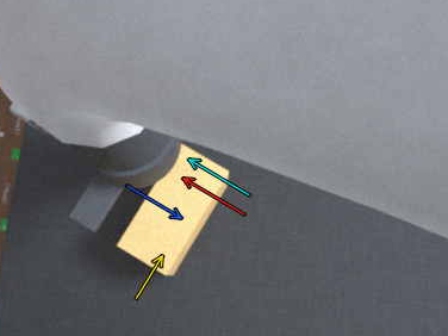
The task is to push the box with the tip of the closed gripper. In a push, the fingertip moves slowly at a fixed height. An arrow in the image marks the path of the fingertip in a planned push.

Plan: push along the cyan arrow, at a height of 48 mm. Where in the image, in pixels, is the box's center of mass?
(176, 213)

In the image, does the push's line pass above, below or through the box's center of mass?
Above it

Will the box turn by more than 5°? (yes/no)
yes
